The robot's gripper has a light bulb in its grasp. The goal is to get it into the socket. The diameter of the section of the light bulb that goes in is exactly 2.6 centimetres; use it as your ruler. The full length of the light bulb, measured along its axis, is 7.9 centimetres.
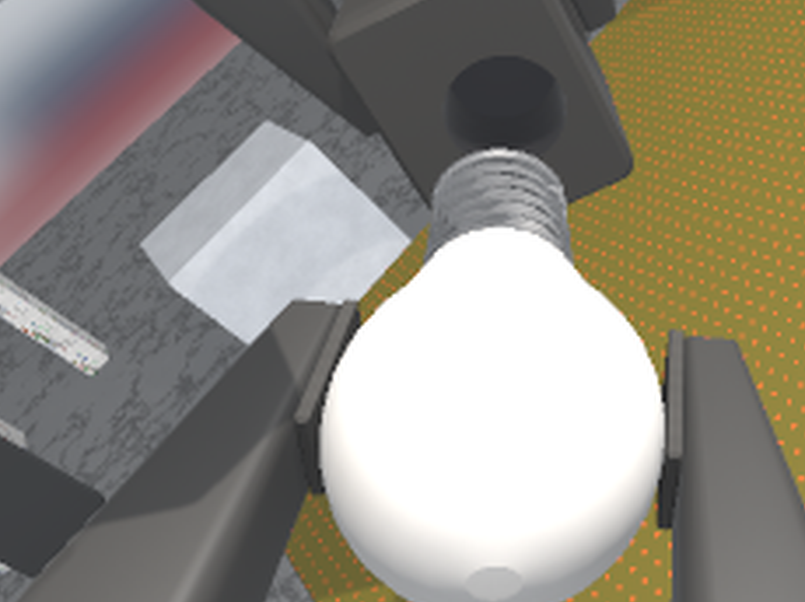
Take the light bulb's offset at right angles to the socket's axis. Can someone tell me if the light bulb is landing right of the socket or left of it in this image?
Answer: It's landing left of it.
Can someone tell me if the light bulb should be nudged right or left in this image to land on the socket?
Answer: It should be nudged right.
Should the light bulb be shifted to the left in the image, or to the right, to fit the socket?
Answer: It should be shifted to the right.
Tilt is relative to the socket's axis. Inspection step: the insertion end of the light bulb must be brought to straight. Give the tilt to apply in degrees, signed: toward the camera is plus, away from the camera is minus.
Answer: -4°
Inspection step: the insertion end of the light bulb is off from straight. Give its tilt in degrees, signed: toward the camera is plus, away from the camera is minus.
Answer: 4°
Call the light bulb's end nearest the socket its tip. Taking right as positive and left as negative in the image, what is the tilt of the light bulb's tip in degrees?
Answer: 2°
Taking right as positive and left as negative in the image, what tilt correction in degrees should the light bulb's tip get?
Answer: -2°
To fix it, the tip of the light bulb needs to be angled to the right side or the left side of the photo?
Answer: It needs to be angled to the left side.
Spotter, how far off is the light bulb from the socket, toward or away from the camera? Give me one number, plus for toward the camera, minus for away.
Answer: -4.7 mm
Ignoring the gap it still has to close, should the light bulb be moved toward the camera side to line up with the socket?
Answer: Yes
